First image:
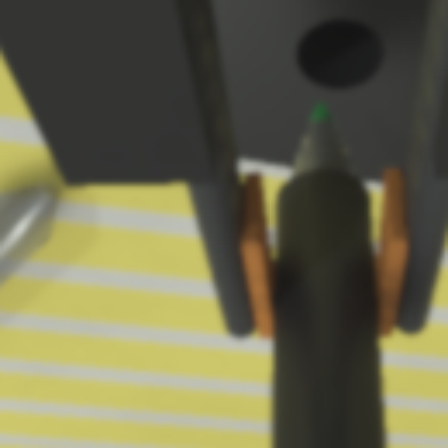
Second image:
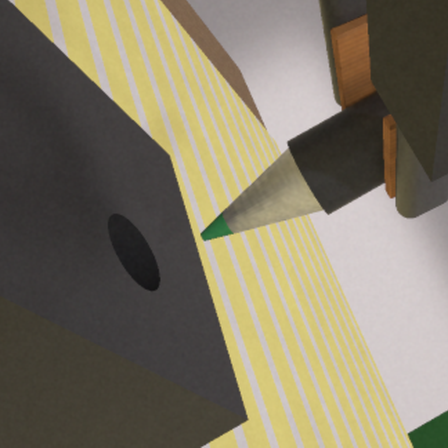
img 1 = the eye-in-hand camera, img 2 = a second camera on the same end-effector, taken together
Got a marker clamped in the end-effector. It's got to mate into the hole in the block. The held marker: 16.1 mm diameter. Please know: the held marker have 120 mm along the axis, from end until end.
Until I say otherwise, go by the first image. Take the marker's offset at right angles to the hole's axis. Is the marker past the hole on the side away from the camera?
Yes
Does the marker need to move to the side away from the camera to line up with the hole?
No
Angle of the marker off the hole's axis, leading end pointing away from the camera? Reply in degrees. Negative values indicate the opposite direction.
-1
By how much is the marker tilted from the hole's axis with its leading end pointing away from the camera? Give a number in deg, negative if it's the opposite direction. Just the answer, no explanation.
-1
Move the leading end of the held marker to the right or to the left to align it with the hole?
right
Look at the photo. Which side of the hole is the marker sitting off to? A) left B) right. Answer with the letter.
A
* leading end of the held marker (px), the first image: (321, 106)
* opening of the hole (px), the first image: (339, 55)
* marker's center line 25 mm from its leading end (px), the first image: (323, 212)
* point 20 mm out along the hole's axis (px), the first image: (342, 129)
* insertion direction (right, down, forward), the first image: [-0.01, -0.79, 0.61]
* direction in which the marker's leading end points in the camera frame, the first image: [-0.02, -0.81, 0.59]
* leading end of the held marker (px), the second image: (202, 237)
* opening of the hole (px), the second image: (134, 251)
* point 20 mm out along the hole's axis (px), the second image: (227, 199)
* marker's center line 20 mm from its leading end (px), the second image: (295, 185)
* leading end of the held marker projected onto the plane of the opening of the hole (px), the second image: (144, 270)
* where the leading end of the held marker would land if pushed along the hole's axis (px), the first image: (320, 62)
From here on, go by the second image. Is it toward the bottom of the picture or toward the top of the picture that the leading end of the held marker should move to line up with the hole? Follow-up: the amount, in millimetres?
up, 4 mm
